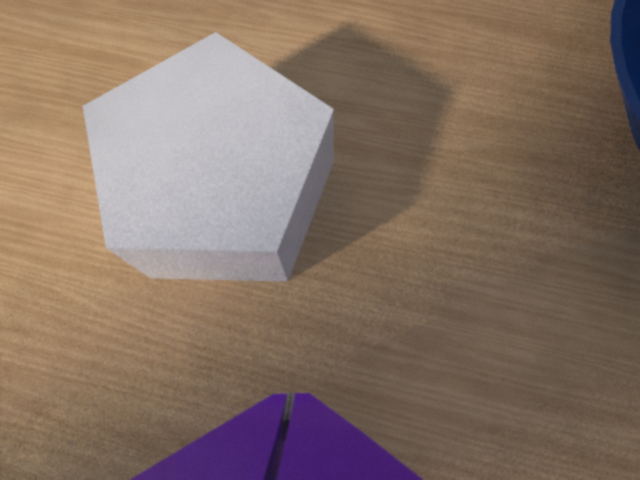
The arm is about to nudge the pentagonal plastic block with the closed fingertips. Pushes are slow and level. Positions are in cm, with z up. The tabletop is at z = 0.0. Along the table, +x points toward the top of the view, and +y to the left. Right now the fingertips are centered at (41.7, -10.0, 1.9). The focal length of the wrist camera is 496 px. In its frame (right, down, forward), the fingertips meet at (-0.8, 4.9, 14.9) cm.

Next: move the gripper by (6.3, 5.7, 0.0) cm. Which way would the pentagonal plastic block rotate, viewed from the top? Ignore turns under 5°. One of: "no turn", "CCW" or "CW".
CW
